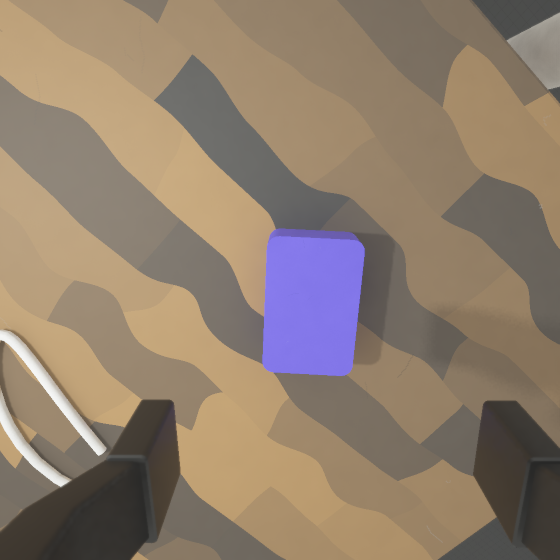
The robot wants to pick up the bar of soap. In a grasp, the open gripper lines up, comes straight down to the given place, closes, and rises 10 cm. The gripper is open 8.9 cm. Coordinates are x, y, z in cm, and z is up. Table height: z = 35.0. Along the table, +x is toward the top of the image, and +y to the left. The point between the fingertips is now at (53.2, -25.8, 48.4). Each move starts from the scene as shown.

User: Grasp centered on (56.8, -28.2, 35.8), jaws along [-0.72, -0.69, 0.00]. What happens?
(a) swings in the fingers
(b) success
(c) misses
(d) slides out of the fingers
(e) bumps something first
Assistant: d

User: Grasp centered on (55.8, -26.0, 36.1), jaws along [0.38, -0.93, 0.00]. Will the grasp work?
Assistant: Yes.

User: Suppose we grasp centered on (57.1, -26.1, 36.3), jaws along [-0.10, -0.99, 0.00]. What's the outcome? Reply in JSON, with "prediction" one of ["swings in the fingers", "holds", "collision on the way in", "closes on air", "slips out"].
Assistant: {"prediction": "holds"}

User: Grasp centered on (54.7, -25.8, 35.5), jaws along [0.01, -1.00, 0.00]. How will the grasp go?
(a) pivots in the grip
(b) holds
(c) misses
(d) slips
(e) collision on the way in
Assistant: b

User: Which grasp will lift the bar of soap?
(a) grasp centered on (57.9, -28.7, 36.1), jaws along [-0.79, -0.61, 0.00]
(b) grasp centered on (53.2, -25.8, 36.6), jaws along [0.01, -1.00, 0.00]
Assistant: (b)

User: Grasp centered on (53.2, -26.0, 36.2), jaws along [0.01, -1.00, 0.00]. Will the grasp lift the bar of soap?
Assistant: Yes.
